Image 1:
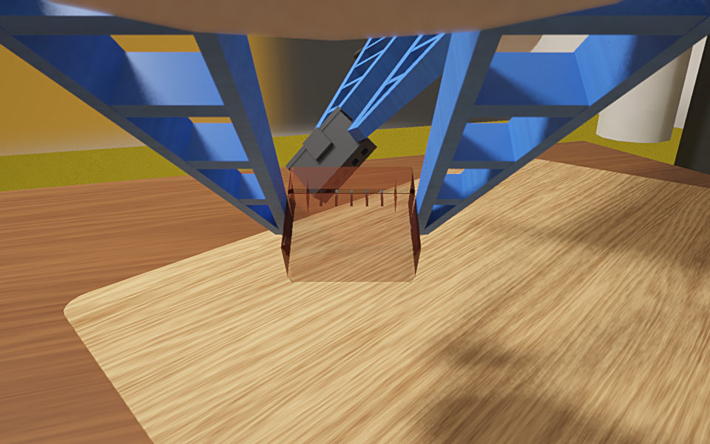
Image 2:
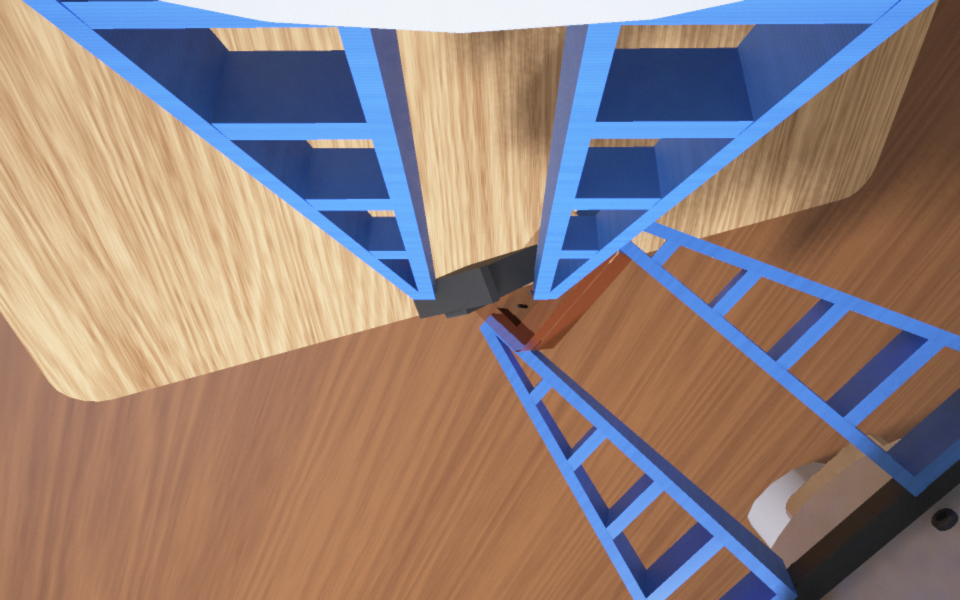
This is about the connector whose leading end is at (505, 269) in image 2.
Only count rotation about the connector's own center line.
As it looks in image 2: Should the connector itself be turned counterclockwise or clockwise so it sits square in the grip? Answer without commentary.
clockwise
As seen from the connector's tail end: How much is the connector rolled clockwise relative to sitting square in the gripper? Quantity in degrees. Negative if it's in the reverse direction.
-29
